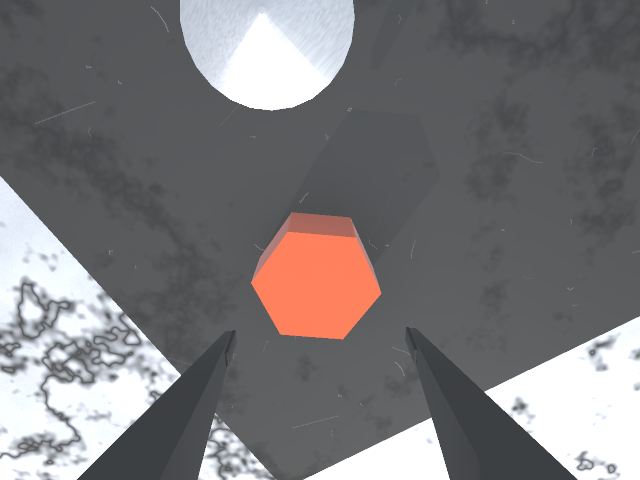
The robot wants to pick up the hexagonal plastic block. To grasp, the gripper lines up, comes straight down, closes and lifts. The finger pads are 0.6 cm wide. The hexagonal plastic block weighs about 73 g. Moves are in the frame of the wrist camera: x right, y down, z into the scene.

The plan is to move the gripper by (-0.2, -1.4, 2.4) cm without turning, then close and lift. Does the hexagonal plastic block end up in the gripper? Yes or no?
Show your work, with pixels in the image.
Open fingertips: (243, 292) and (390, 290)
Their height above the table: 3.7 cm
Way in: clear.
Between the pads: nothing. They close 0.5 cm short of it.
Answer: No

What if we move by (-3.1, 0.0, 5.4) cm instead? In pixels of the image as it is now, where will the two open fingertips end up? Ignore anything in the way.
(198, 312) and (326, 310)

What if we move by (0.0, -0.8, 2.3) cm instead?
(246, 306) and (395, 304)

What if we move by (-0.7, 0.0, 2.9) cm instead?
(235, 321) and (378, 319)
